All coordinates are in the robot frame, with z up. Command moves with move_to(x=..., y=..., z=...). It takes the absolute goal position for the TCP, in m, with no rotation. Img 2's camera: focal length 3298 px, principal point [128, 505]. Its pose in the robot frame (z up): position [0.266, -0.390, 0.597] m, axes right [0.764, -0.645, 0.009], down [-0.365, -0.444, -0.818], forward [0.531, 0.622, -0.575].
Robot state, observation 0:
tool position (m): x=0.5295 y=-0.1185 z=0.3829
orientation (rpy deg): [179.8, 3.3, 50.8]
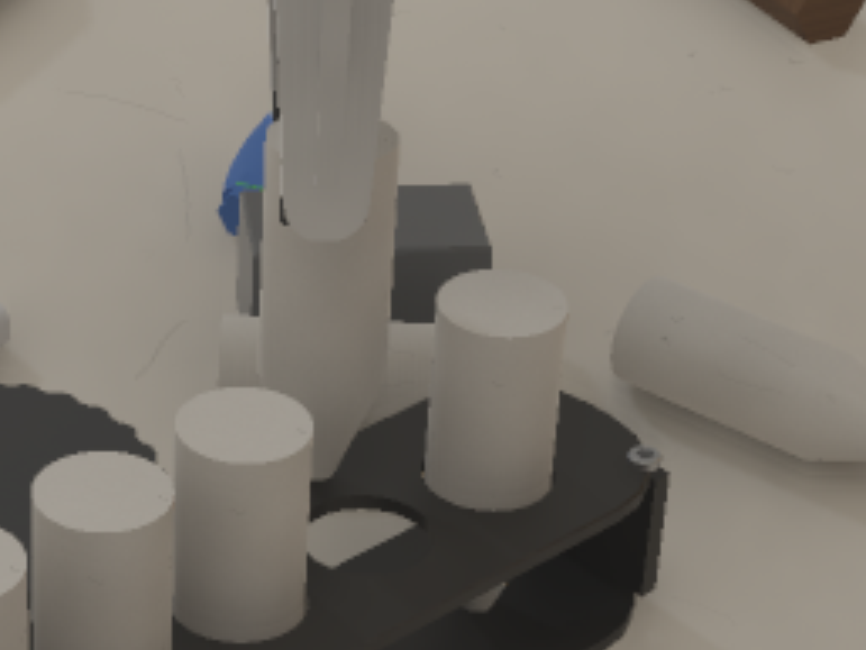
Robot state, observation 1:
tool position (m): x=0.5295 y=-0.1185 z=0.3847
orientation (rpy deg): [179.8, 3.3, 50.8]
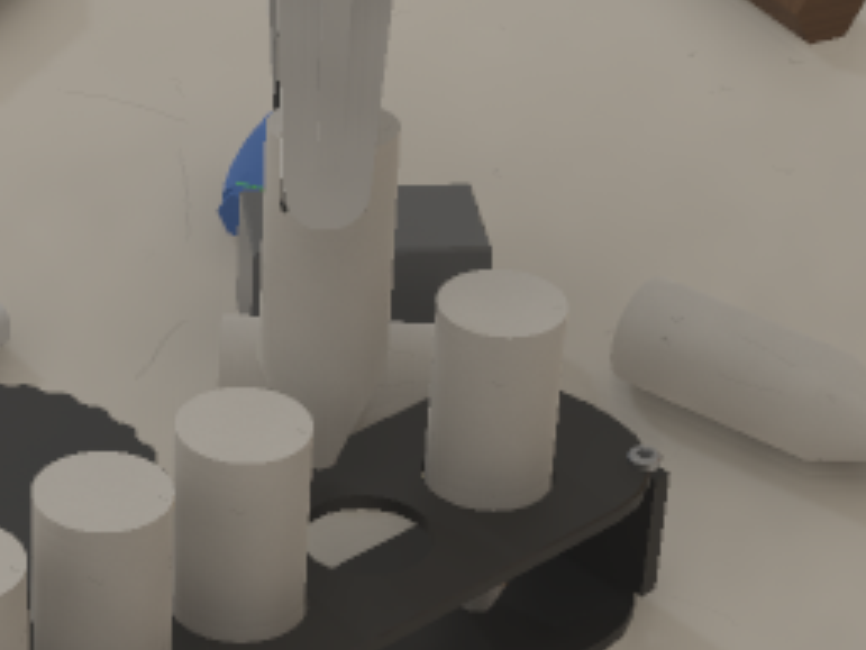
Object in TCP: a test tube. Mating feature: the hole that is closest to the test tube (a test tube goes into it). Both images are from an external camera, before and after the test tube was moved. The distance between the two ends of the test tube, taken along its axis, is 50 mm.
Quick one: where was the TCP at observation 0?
x=0.5295 y=-0.1185 z=0.3829

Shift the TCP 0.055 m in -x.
move_to(x=0.4745, y=-0.1185, z=0.3847)
